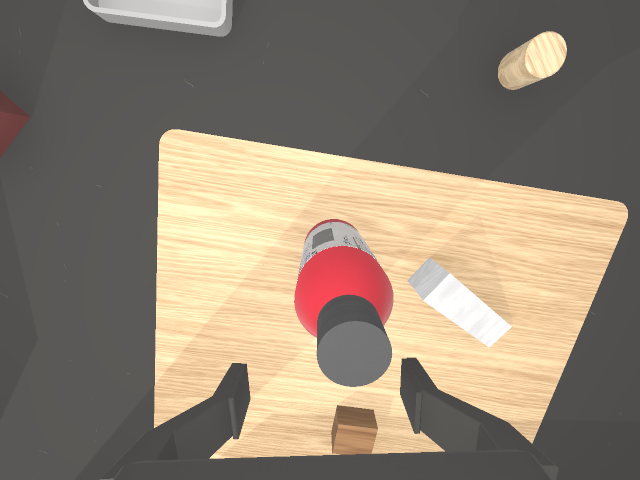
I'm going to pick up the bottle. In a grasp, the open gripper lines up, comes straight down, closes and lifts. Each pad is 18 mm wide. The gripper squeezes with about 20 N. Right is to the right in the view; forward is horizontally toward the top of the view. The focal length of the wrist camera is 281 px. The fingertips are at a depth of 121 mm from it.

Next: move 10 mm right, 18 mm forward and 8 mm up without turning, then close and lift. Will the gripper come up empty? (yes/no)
no
